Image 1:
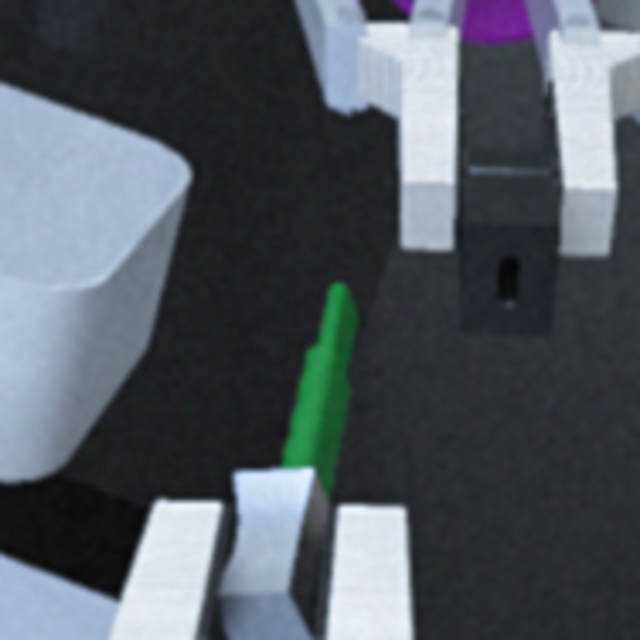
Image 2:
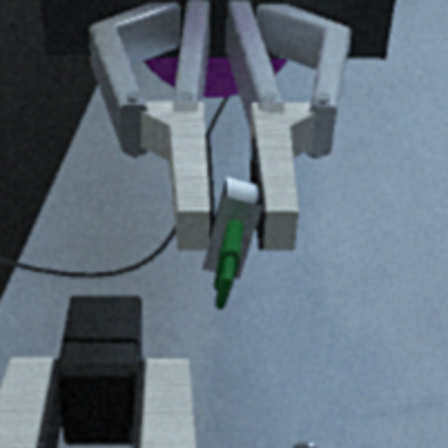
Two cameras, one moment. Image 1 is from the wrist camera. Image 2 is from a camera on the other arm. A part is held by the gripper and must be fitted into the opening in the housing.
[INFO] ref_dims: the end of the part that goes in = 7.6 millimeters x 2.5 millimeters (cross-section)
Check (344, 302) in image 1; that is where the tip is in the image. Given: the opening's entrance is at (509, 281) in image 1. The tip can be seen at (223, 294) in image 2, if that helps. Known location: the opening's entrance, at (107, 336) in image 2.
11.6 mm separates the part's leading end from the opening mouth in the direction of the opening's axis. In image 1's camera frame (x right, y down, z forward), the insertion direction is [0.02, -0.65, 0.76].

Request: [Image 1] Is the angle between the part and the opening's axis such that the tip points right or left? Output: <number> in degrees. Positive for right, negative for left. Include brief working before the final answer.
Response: Tip at (344, 302)
50 mm back along its center line: (281, 599)
If it were straight, that would be at (314, 549)
The difference has a component of 36.5 px left
At about 8.58 px/mm, that's 36.5 / 8.58 = 4.3 mm
Its back end leans asin(4.3 / 50) = 5° that way, so its tip points right
=> 5
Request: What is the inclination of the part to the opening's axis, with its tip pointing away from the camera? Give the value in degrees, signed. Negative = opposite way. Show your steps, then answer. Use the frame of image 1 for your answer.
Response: If it were straight, the part would be seen about 34° from end-on
It's seen about 46° from end-on
Its back end leans 46 - 34 = 12° away from the camera, so its tip points towards the camera
=> -12
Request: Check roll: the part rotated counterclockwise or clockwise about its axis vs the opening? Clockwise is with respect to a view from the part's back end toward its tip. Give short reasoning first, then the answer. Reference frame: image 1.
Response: Across its tip, its midline runs from (335, 303) to (352, 301)
Matched to the opening, that would run from (335, 301) to (353, 303)
So it's rolled about 14° counterclockwise
=> Counterclockwise
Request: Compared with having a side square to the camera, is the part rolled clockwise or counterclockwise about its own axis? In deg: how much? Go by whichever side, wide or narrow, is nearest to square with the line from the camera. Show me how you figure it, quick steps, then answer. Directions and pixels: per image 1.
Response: Across its tip, its midline runs from (335, 303) to (352, 301)
Square to the camera, that would run from (335, 300) to (353, 304)
So it's rolled about 24° counterclockwise
=> Counterclockwise, 24°
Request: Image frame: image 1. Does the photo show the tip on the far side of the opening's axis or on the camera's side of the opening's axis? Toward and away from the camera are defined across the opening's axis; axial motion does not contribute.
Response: Camera's side
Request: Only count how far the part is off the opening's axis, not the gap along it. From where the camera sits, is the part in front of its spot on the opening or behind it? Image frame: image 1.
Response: in front
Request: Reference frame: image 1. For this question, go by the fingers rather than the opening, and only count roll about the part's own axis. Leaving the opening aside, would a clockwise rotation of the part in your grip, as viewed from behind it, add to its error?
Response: No
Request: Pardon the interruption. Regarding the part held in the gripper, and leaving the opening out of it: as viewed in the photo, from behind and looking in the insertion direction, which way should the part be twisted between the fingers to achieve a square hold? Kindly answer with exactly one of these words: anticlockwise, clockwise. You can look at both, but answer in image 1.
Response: clockwise
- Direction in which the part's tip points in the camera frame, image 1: [0.11, -0.78, 0.62]
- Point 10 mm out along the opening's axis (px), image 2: (110, 309)
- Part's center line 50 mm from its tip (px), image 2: (233, 224)
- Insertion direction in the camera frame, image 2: [0.01, 0.59, -0.81]
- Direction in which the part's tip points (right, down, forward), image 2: [-0.07, 0.42, -0.90]
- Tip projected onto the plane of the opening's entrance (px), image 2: (225, 324)
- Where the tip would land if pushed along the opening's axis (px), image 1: (349, 257)
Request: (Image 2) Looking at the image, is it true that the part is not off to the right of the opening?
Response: No
